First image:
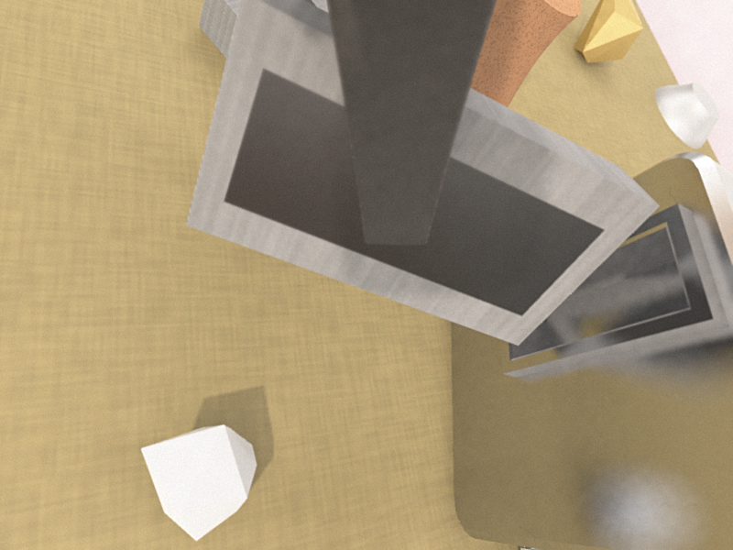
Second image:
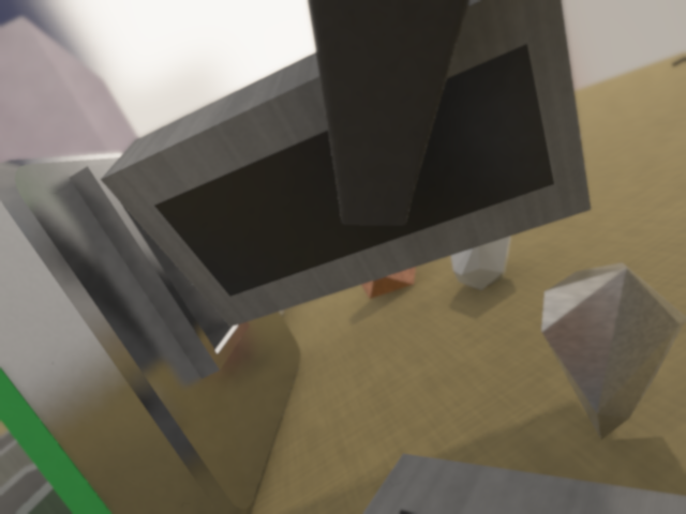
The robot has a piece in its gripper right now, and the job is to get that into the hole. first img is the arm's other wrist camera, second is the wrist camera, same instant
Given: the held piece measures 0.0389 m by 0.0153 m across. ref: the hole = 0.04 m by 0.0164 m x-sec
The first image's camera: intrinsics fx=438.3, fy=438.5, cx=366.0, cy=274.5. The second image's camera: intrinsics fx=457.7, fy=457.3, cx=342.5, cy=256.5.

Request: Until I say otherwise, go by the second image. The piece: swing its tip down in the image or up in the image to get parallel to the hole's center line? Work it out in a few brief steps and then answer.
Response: Tip at (184, 238)
50 mm back along its center line: (421, 144)
If it were straight, that would be at (408, 115)
The difference has a component of 31.4 px down in the image
At about 5.72 px/mm, that's 31.4 / 5.72 = 5.5 mm
Its back end leans asin(5.5 / 50) = 6° that way, so its tip points up in the image
=> Down
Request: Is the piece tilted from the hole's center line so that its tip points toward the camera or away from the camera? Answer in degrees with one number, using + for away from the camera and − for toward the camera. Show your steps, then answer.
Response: If it were straight, the piece would be seen about 64° from end-on
It's seen about 57° from end-on
Its back end leans 64 - 57 = 7° toward the camera, so its tip points away from the camera
=> +7
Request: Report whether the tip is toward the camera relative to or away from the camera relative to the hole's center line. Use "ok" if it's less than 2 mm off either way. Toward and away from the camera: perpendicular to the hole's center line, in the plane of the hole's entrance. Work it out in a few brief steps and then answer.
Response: The second image: tip at (184, 238), hole at (181, 258)
The first image: tip at (567, 261), hole at (577, 300)
Let g be the gap along the axis, d the offset away from the second image's camera, and s the offset downward in the second image
s ≈ -3.1 mm
In the second image it looks 2.5 mm out along the axis: 0.89 g + 0.46 d + 0.01 s = 2.5
In the first image it looks -6.8 mm across the axis (down is positive): 0.81 d + 0.59 s = -6.8
Solving: g = 6.0 mm, d = -6.1 mm
=> Toward
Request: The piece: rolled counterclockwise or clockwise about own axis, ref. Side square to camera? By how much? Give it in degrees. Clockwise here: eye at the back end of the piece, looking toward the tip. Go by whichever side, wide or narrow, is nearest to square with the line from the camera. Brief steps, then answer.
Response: Across its tip, its midline runs from (117, 158) to (237, 302)
Square to the camera, that would run from (142, 146) to (224, 324)
So it's rolled about 26° counterclockwise
=> Counterclockwise, 26°
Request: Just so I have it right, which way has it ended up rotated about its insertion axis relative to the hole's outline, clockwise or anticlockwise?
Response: Anticlockwise
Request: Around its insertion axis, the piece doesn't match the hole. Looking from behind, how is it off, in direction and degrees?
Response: Counter-clockwise by 23°
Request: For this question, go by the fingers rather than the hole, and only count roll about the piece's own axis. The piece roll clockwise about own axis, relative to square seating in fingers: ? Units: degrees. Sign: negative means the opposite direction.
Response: 0
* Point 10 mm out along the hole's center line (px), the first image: (544, 288)
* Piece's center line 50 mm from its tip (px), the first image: (348, 165)
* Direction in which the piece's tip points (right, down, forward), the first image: [0.91, 0.34, 0.26]
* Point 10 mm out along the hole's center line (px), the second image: (219, 237)
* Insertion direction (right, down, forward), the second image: [-0.88, 0.44, 0.18]
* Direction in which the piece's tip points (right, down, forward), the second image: [-0.91, 0.32, 0.27]
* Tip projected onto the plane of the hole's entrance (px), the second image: (160, 252)
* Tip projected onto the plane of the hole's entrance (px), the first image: (586, 269)
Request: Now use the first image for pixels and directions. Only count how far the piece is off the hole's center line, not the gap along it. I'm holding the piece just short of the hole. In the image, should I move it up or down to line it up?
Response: down
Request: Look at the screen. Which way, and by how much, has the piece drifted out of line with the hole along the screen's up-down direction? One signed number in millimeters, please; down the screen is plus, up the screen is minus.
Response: -6.8 mm
